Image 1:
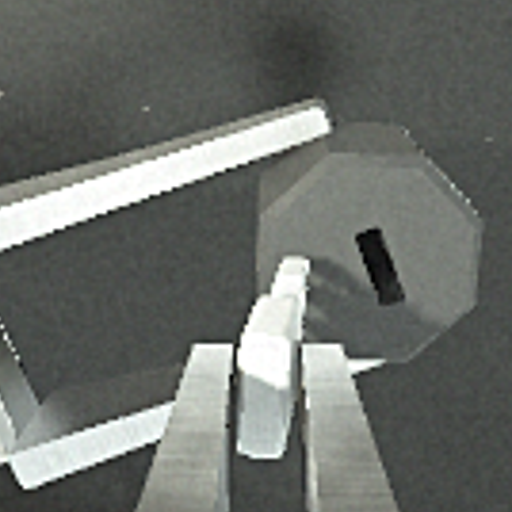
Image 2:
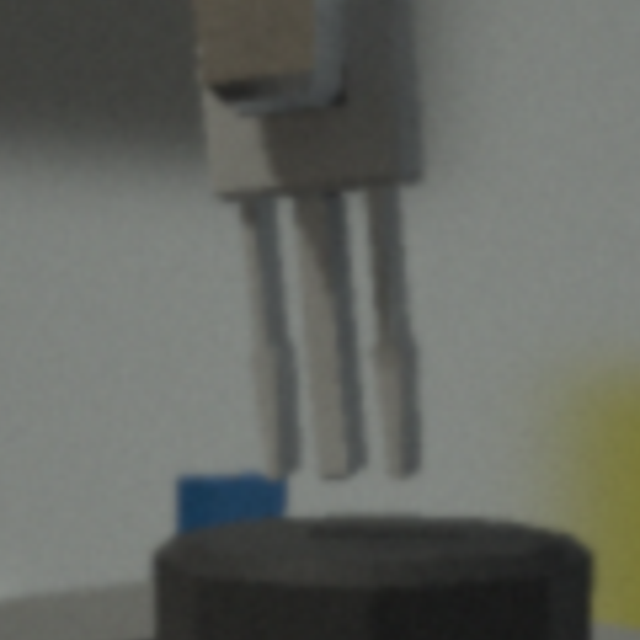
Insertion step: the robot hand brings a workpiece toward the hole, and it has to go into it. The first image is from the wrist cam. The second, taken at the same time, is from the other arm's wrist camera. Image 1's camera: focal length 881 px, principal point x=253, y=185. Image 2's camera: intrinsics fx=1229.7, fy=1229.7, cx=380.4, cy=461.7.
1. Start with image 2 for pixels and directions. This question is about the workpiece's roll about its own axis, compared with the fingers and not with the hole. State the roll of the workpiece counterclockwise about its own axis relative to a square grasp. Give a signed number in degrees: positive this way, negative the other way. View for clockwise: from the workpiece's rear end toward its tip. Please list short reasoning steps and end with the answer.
Across its tip, its midline runs from x=277, y=474 to x=413, y=475
Square in the fingers, that would run from x=275, y=475 to x=414, y=474
So it's rolled about 4° clockwise
Final answer: -4
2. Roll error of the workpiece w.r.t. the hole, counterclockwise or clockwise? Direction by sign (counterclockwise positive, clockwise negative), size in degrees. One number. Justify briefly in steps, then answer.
Across its tip, its midline runs from x=277, y=474 to x=413, y=475
Matched to the hole, that would run from x=269, y=480 to x=418, y=468
So it's rolled about 24° clockwise
Final answer: -24
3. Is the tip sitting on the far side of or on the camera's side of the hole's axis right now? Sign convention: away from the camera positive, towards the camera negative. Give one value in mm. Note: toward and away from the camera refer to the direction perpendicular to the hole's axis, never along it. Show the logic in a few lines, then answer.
Image 2: tip at x=343, y=474, hole at x=384, y=532
Image 1: tip at x=294, y=293, hole at x=380, y=267
Let g be the gap along the axis, d the offset away from image 2's camera, and s the offset to the right in image 2
s ≈ -4.7 mm
In image 2 it looks 6.2 mm out along the axis: 0.99 g + 0.12 d = 6.2
In image 1 it looks -19.3 mm across the axis (right is positive): 1.0 d - 0.01 s = -19.3
Solving: g = 8.6 mm, d = -19.3 mm
Final answer: -19.3
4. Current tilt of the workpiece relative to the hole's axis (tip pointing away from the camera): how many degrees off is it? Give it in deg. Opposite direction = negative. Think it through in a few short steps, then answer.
If it were straight, the workpiece would be seen about 86° from end-on
It's seen about 78° from end-on
Its rear end leans 86 - 78 = 8° towards the camera, so its tip points away from the camera
Final answer: 8
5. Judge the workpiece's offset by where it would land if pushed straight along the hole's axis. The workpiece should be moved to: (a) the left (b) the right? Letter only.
b
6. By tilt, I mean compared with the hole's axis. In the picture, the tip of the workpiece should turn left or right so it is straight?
left
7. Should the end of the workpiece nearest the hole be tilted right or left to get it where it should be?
left
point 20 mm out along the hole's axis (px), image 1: x=394, y=302
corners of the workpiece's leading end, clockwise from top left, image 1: x=284, y=256, x=308, y=259, x=304, y=329, x=280, y=327
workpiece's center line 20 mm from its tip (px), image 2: x=327, y=289
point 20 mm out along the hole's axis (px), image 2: x=384, y=371
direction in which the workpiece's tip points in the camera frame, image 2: [0.08, 0.98, 0.19]
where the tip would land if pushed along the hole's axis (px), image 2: x=343, y=553
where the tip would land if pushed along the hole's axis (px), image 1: x=292, y=279
